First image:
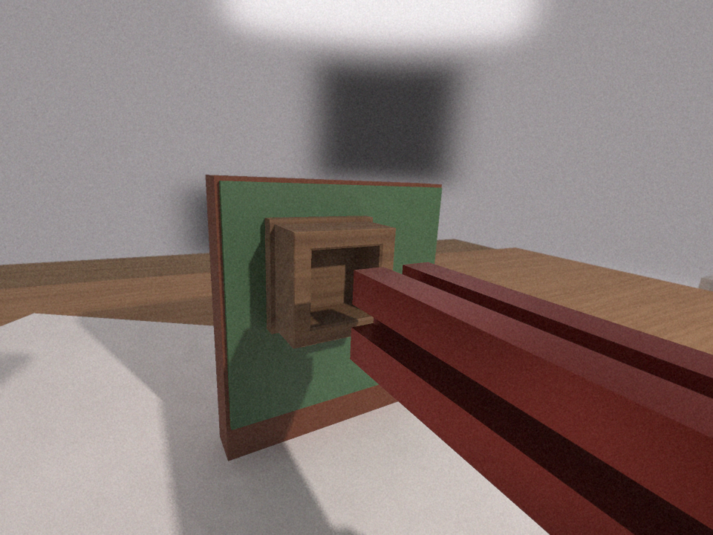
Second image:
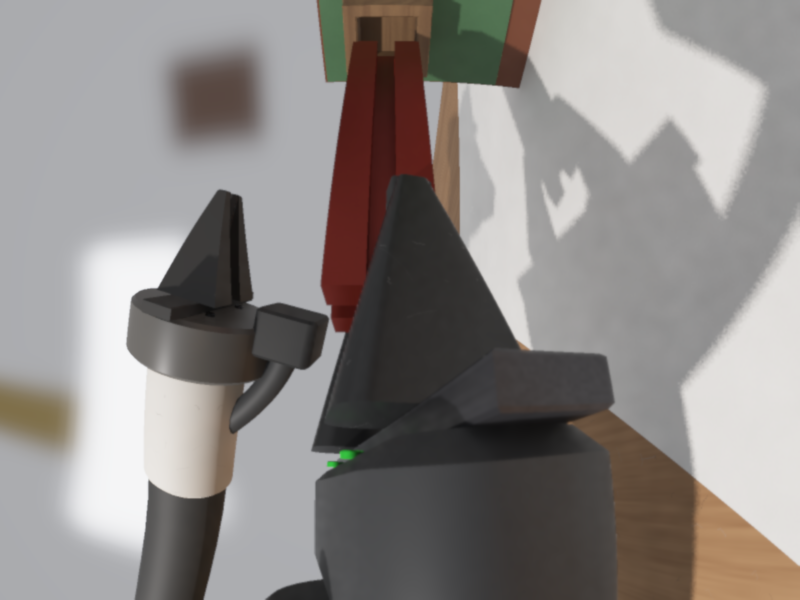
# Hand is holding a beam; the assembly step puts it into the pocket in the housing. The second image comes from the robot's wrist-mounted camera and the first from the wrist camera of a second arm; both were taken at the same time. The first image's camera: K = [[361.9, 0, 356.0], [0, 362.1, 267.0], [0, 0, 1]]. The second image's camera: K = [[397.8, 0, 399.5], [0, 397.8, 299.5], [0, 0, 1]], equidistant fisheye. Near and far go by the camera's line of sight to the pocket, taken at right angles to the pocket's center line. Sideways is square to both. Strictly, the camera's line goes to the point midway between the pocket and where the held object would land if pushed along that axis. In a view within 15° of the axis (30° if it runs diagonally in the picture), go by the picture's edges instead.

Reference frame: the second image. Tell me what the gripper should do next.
It's lined up and straight, so guide it straight in.
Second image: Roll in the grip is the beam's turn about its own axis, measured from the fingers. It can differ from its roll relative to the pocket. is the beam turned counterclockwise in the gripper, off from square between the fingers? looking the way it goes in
yes
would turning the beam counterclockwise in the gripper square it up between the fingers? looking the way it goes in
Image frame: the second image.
no
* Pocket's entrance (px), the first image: (347, 286)
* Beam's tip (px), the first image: (390, 308)
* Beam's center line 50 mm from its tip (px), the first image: (523, 382)
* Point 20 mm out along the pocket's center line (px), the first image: (375, 301)
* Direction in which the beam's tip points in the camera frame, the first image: [-0.52, -0.23, 0.82]
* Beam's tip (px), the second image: (385, 67)
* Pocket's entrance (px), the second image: (387, 42)
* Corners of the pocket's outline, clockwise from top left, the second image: (356, 17), (417, 17), (415, 66), (359, 66)
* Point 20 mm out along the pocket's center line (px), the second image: (386, 59)
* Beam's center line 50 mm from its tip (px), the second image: (384, 128)
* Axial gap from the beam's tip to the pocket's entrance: 29.1 mm
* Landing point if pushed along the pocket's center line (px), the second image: (386, 42)
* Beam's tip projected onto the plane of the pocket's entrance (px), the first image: (347, 285)
